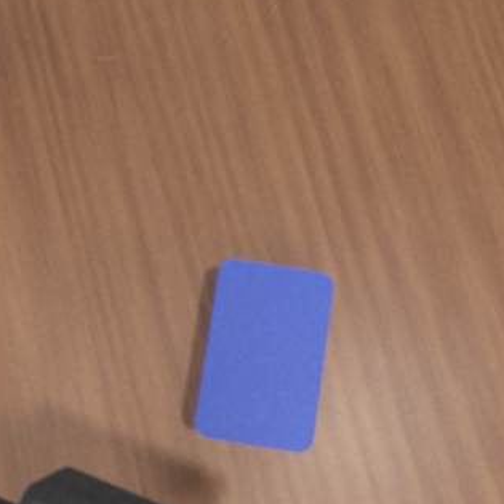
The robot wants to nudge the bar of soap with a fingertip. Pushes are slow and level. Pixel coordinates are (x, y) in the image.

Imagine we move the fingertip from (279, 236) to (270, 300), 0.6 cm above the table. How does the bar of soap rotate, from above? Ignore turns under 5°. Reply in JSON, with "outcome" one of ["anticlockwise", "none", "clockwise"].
{"outcome": "none"}
